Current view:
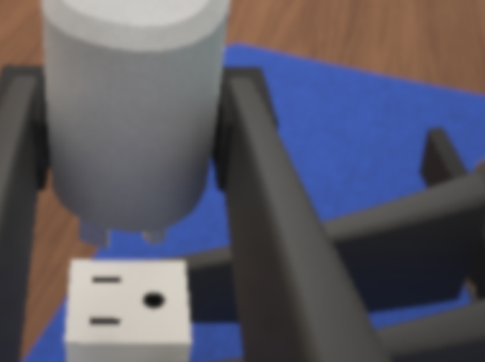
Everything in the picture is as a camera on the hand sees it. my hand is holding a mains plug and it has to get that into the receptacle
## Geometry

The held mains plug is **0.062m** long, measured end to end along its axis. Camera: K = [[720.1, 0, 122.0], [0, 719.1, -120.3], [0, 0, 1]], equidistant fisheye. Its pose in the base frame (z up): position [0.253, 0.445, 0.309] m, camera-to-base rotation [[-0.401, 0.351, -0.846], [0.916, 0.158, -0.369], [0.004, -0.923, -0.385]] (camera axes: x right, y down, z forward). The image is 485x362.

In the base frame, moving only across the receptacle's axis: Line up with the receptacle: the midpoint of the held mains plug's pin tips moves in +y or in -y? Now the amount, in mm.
+y, 1.4 mm
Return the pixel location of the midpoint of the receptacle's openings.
[128, 300]
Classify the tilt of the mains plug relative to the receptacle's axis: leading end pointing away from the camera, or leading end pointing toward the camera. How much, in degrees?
away, 3°
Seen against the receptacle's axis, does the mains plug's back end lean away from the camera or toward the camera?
toward
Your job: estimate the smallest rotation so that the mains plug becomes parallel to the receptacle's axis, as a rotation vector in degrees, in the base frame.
[2, -2, 0]
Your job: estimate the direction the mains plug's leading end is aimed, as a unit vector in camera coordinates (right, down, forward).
[-0.02, 0.93, 0.37]
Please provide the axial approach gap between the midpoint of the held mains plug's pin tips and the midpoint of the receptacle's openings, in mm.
21.6 mm
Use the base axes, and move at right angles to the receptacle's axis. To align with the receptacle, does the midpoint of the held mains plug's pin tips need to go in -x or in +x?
+x
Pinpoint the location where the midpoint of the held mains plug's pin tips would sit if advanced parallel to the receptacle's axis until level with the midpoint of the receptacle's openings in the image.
[127, 290]
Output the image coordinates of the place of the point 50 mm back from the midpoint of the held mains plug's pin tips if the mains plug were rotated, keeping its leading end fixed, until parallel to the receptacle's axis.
[132, 35]
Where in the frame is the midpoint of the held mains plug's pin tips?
[128, 230]
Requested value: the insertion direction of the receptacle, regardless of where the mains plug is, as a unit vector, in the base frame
[0.06, 0.02, -1.00]
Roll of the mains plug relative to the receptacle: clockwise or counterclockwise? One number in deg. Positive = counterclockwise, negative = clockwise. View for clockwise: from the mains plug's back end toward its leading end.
-21
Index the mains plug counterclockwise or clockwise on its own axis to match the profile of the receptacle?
counterclockwise
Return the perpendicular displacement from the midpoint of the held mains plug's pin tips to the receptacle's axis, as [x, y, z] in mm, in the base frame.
[2.7, 1.4, 0.2]
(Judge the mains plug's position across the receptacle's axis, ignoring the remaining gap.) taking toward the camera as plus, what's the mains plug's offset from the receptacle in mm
-3.0 mm
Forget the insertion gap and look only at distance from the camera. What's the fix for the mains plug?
Move it toward the camera.
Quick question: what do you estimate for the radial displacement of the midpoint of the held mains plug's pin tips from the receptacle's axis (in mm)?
3.1 mm
